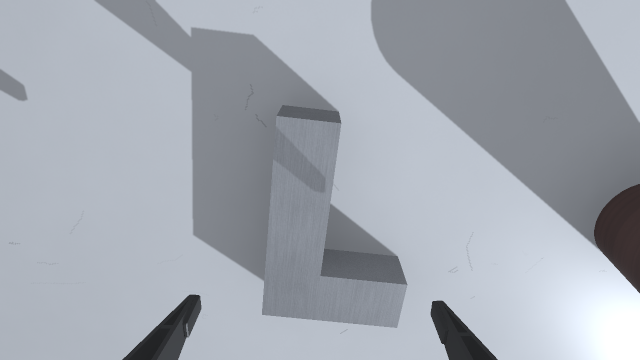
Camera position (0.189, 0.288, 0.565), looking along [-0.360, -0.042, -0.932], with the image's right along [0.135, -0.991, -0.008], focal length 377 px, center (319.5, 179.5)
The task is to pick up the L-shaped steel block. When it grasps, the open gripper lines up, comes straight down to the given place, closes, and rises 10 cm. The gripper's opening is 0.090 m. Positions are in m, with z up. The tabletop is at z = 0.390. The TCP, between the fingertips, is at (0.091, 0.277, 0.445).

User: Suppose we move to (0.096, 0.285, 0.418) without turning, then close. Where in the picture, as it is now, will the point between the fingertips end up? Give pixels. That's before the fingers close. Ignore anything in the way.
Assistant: (302, 253)

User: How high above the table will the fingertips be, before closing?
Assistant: 0.028 m

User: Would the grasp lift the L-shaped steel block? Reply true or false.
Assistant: false

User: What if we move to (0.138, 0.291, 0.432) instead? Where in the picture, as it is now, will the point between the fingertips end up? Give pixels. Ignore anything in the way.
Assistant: (297, 175)

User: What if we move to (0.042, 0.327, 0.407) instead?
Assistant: (210, 319)
